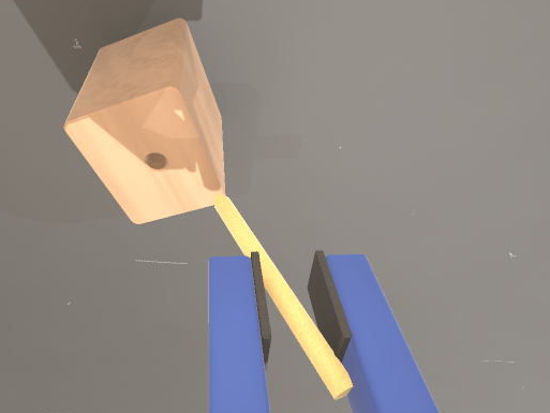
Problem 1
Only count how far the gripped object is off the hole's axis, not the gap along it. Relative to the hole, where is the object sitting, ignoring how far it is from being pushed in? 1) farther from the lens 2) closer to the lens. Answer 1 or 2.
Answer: 1

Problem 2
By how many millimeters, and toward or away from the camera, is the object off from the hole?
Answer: 10 mm away from the camera.

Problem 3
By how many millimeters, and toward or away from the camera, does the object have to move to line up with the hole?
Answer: 10 mm toward the camera.

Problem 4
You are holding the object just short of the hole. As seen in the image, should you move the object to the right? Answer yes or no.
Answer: No

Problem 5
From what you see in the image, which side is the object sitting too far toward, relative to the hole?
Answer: The right

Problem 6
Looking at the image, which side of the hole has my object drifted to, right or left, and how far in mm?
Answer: Right, 19 mm

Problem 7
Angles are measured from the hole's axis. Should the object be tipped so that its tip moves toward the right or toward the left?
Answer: Its tip should move toward the right.

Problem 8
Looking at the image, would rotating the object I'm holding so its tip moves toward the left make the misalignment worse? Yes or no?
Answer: Yes
